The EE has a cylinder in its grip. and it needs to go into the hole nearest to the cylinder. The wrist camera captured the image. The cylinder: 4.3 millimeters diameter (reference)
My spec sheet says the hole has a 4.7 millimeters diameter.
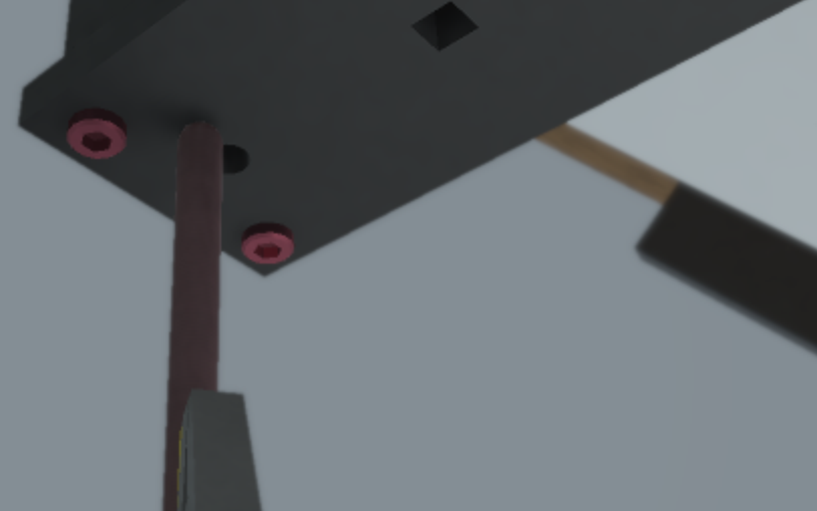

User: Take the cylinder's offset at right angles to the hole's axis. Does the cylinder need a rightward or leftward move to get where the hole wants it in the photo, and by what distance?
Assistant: Rightward, 2.6 mm
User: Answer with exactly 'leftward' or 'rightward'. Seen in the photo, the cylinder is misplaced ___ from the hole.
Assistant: leftward
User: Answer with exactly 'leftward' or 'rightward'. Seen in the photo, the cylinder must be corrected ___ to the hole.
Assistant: rightward
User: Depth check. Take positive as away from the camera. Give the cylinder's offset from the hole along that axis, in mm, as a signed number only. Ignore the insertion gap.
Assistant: -4.9
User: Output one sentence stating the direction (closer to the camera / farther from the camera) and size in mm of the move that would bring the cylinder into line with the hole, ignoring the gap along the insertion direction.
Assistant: Move it 4.9 mm farther from the camera.
